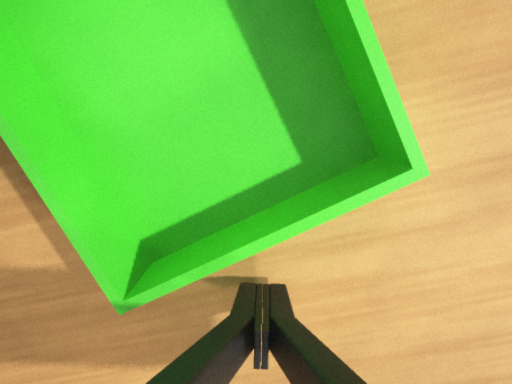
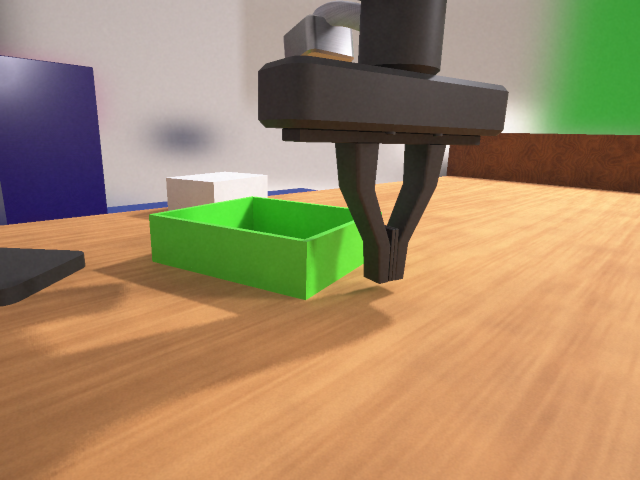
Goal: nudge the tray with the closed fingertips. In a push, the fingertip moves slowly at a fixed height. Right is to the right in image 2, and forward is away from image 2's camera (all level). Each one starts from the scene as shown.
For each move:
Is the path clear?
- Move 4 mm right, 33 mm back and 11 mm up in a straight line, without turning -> Yes
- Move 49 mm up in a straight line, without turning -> Yes
